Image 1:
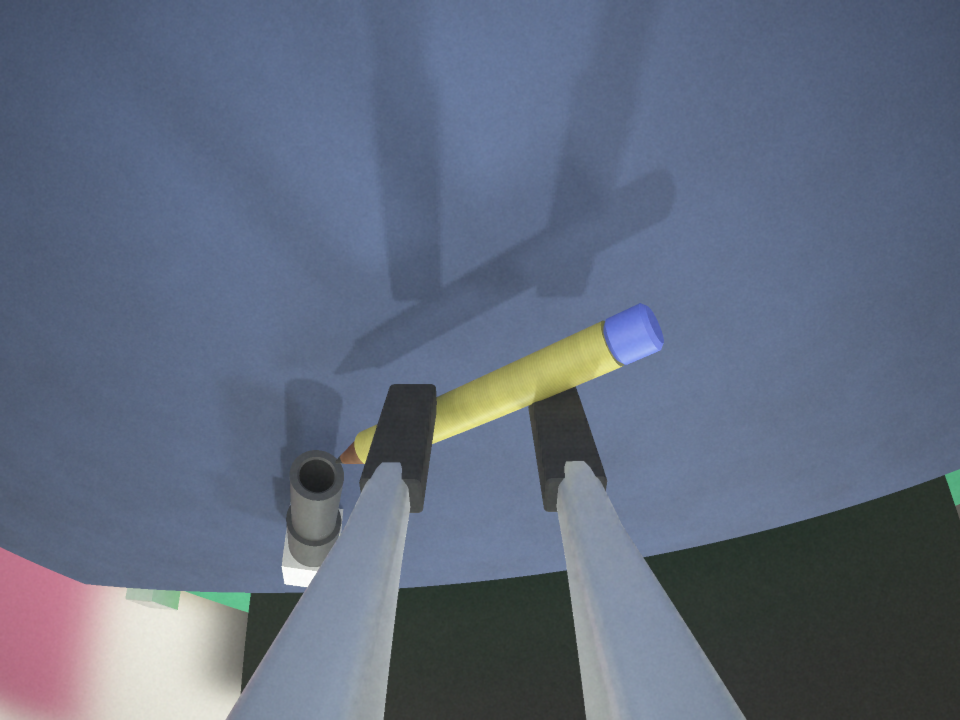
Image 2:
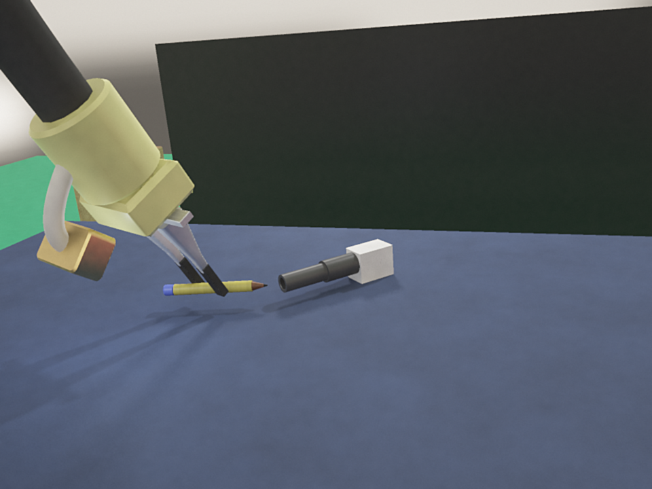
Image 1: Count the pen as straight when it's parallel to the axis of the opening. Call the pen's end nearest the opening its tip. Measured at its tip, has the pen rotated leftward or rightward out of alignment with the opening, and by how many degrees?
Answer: Leftward, 34.8°
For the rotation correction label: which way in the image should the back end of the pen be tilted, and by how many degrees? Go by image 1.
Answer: Left, 34.8°
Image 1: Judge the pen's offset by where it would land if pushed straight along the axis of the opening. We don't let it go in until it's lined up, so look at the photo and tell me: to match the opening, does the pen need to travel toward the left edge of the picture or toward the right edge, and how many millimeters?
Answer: Toward the left edge, 5.2 mm
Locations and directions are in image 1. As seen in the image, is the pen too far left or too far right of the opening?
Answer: Too far right
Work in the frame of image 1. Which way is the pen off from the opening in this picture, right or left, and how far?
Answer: Right, 5.2 mm
